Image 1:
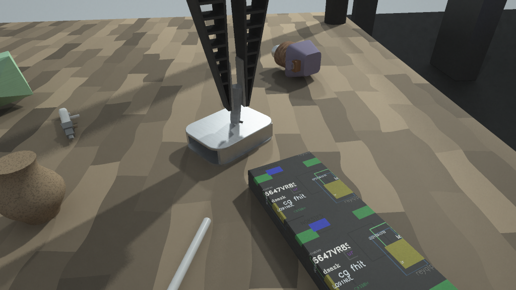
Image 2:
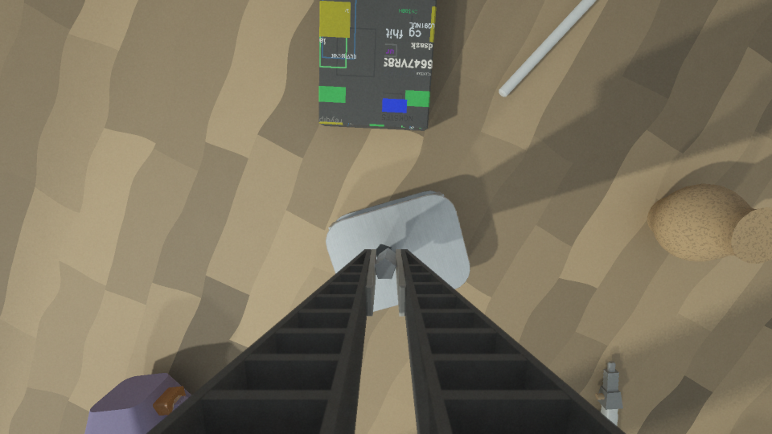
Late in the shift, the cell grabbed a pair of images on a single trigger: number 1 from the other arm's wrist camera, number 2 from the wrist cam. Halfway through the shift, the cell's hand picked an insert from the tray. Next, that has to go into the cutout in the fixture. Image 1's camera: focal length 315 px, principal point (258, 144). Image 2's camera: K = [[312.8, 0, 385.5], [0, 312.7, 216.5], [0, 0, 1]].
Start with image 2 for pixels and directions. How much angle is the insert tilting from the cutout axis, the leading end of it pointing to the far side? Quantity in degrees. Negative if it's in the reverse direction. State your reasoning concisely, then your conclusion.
If it were straight, the insert would be seen about 18° from end-on
It's seen about 8° from end-on
Its tail end leans 18 - 8 = 10° to the near side, so its leading end points to the far side
Answer: 10
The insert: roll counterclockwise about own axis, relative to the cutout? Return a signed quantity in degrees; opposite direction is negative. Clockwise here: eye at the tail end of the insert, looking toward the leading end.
-16
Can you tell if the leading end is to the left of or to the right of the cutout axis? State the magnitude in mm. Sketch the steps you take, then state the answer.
Leading end at (388, 256), cutout at (383, 252)
Gap along the axis ≈ 1.3 mm
Pushed straight in, it lands at (388, 256)
Its miss has a component of 4.4 px right
Scale that way ≈ 2.1 px/mm
Offset = 4.4 / 2.1 = 2.1 mm
Answer: 2.1 mm right
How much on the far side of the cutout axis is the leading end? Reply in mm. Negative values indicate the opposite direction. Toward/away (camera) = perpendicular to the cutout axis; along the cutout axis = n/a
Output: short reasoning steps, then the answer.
Image 2: leading end at (388, 256), cutout at (383, 252)
Image 1: leading end at (234, 121), cutout at (238, 122)
Let g be the gap along the axis, d the offset away from image 2's camera, and s the offset to the right in image 2
s ≈ 2.1 mm
In image 2 it looks 1.9 mm out along the axis: 0.3 g + 0.95 d - 0.02 s = 1.9
In image 1 it looks 1.4 mm out along the axis: 0.87 g + 0.46 d - 0.19 s = 1.4
Solving: g = 1.2 mm, d = 1.7 mm
Answer: 1.7
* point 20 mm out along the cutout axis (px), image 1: (236, 100)
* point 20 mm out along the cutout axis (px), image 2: (383, 267)
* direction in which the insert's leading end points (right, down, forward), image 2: [0.04, -0.01, 1.00]
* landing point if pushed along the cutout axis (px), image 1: (234, 122)
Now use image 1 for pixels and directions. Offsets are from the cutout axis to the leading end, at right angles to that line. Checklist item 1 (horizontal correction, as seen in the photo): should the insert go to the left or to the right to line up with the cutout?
Right
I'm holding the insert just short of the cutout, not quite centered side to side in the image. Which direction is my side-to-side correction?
Rightward.
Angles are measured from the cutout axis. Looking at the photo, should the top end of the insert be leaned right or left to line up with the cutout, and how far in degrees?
Left, 6°
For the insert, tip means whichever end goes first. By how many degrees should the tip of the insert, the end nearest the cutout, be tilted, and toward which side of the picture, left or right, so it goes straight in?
6° to the right
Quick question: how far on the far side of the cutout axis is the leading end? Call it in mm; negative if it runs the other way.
0.7
